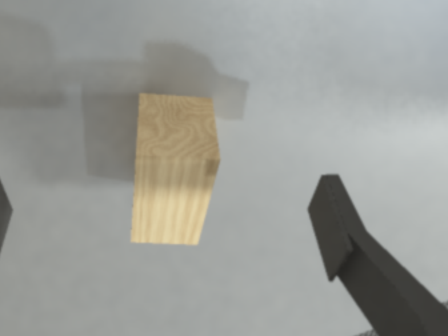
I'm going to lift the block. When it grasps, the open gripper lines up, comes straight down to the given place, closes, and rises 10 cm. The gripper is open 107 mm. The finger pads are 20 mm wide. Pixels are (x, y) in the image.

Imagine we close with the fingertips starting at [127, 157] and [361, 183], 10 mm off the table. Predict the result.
It's held firmly, and lifts cleanly.
